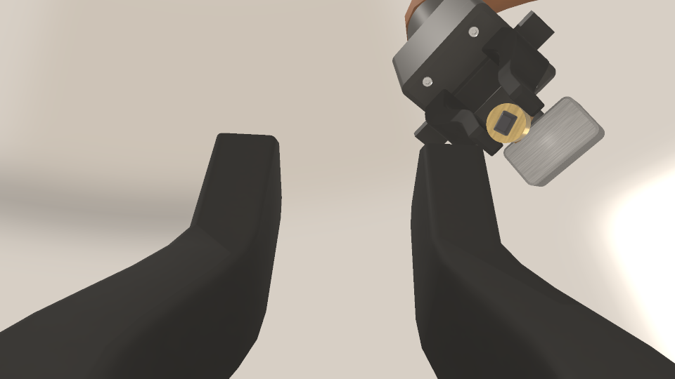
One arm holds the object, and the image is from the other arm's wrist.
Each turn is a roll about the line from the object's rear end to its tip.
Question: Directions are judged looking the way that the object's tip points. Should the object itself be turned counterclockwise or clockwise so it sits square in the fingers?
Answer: counterclockwise
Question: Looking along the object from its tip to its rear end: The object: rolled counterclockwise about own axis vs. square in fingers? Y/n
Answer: yes
